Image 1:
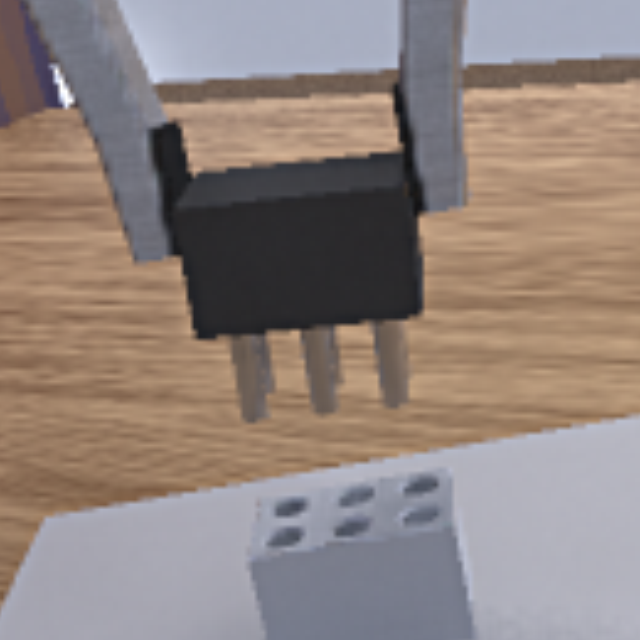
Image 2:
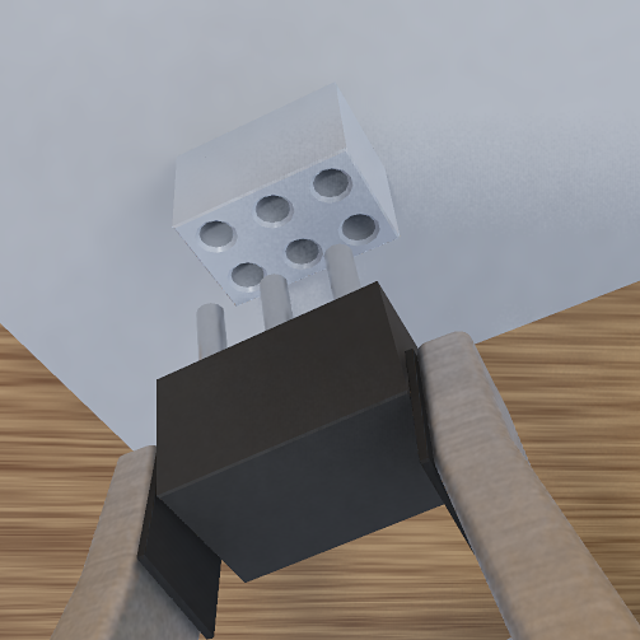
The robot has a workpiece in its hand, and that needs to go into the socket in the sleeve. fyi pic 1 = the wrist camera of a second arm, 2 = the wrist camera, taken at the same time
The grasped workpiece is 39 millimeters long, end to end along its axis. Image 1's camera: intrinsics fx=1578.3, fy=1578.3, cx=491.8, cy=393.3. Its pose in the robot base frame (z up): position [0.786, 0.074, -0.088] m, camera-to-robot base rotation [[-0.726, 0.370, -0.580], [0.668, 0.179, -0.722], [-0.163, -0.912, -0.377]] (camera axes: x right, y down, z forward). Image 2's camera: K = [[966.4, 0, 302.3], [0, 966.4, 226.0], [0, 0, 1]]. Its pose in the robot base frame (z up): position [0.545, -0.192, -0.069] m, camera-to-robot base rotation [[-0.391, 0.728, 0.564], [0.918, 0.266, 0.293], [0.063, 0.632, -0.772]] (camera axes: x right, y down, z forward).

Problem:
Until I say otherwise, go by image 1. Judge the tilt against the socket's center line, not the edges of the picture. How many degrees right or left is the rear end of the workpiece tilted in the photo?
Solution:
4° right.
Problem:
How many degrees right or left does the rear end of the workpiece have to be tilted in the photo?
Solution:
4° left.
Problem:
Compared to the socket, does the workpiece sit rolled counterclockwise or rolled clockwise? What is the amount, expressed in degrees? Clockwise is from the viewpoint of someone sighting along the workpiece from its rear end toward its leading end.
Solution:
Clockwise, 1°
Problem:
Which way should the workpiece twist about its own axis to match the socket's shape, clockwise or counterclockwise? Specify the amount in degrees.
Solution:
Counterclockwise, 1°
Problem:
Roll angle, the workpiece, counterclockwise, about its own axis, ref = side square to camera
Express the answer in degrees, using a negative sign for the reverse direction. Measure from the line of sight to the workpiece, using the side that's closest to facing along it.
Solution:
-7
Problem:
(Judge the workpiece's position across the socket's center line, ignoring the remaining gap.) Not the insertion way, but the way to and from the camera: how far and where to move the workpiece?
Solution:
2 mm closer to the camera
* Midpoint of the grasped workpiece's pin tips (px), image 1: (328, 396)
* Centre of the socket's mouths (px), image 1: (352, 510)
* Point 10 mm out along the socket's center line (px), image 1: (341, 460)
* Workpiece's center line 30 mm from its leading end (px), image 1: (303, 230)
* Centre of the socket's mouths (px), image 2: (287, 233)
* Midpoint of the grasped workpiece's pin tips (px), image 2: (289, 307)
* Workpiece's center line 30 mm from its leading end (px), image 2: (311, 445)
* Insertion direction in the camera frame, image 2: [-0.06, -0.63, 0.77]
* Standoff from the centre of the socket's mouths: 22 mm
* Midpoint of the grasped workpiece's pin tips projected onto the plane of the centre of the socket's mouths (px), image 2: (283, 227)
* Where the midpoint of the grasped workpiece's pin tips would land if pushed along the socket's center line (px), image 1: (352, 506)
